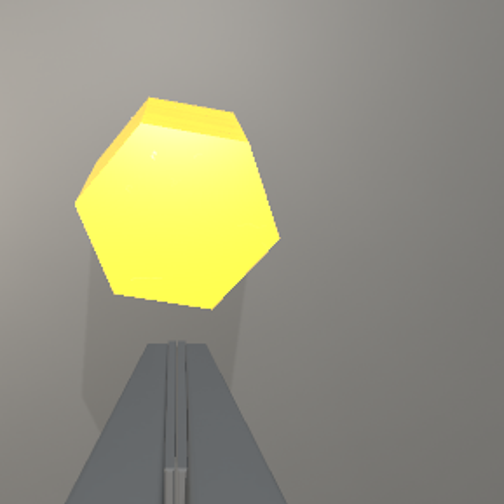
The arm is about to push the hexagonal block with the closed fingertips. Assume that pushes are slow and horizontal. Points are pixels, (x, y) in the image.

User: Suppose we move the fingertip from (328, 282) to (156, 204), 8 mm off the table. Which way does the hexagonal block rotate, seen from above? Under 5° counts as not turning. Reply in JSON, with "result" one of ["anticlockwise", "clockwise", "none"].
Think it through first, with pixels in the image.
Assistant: In the image, it goes mostly left.
The center of mass is at (178, 196). Projected to the push's height, it's at (178, 184).
The push's line passes below the center of mass.
Pushing left, below the center of mass, turns it clockwise.
Answer: {"result": "clockwise"}
